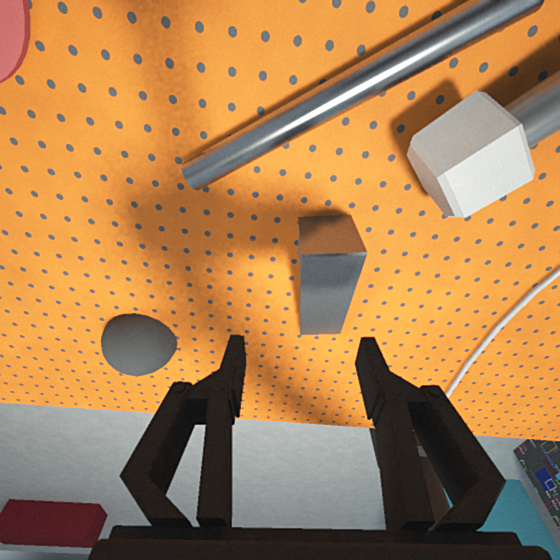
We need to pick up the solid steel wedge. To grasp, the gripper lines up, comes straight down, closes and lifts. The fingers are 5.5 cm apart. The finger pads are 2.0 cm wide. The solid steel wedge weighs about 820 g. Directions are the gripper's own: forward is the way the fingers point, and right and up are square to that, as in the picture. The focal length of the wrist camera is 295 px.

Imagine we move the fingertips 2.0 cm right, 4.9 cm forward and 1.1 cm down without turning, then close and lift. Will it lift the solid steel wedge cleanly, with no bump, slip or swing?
No

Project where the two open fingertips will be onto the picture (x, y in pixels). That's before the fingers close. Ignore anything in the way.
[285, 301] and [370, 302]

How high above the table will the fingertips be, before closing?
4.1 cm
